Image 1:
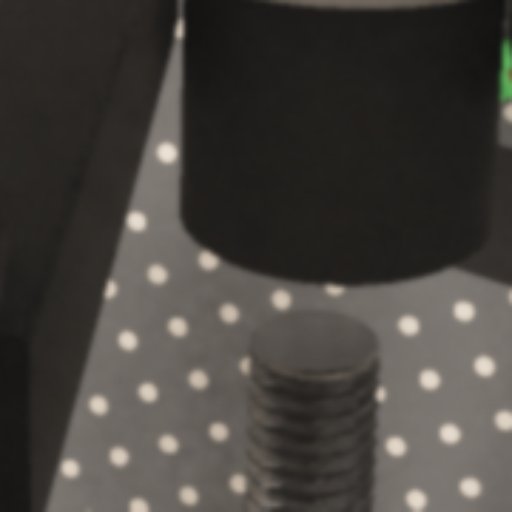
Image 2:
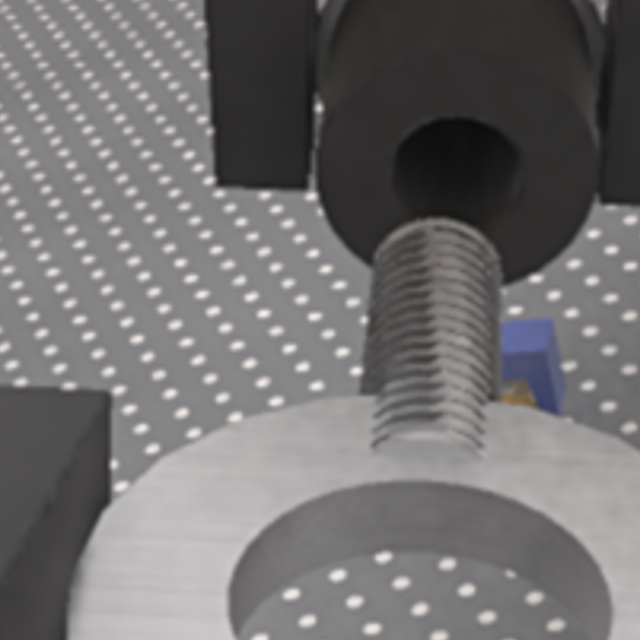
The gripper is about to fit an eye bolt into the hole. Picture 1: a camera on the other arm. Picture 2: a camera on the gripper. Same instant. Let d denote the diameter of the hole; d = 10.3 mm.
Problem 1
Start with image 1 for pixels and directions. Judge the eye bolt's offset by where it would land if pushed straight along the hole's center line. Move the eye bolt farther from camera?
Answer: No
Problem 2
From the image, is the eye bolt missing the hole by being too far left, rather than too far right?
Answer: Yes
